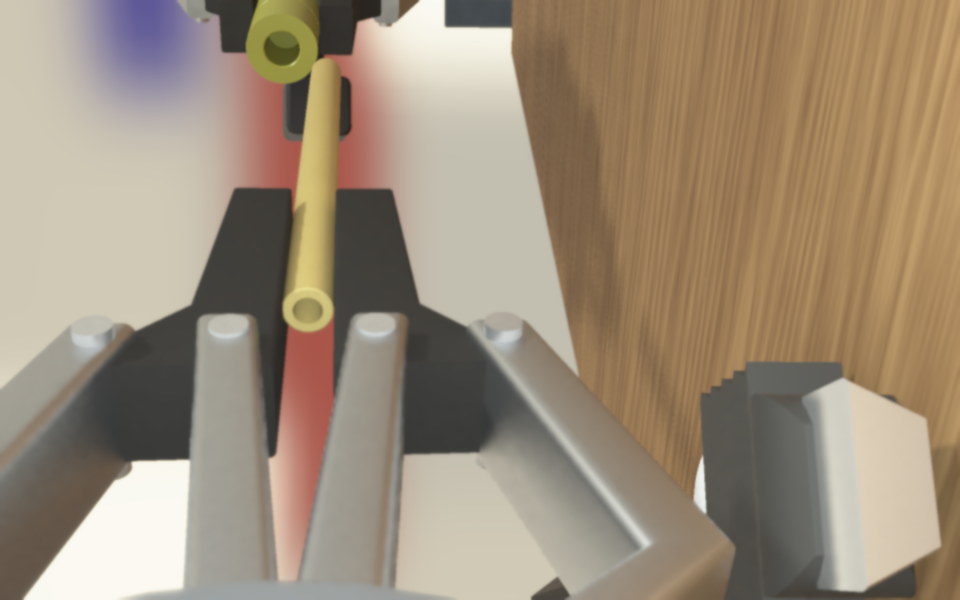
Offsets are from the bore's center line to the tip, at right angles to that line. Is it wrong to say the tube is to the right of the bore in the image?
No
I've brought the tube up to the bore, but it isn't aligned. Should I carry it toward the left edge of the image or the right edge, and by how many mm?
The left edge, 11.2 mm
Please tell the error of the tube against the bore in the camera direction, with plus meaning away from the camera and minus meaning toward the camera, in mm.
-3.1 mm
